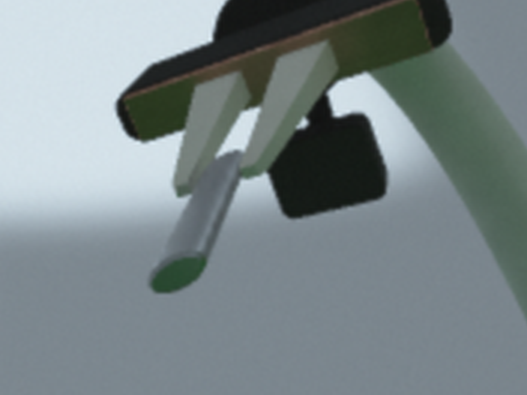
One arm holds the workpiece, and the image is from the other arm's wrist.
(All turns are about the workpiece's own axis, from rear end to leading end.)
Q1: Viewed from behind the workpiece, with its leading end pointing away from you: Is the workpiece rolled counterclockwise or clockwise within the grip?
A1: clockwise
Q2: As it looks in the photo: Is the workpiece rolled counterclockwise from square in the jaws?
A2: yes
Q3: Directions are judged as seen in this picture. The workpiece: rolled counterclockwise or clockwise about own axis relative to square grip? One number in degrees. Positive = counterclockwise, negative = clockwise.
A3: +19.2
